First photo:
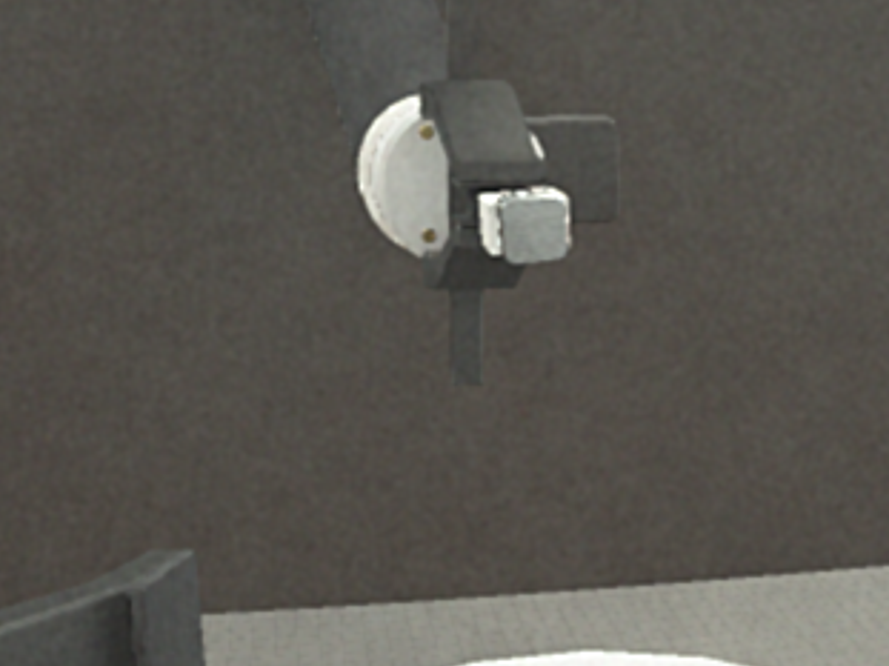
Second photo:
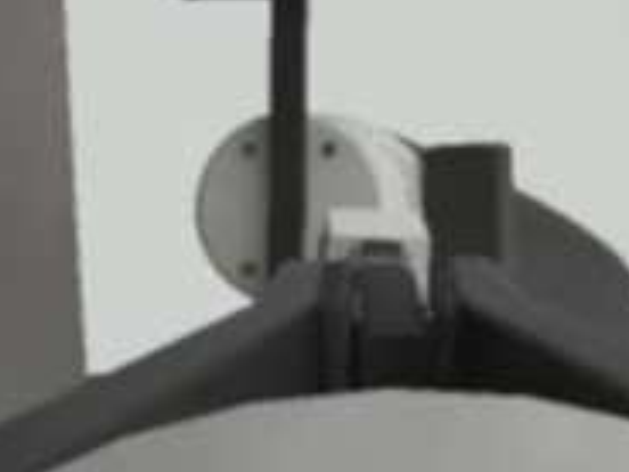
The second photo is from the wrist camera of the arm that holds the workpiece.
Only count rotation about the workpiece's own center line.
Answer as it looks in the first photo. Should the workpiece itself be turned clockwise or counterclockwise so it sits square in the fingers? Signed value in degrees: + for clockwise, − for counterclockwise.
4
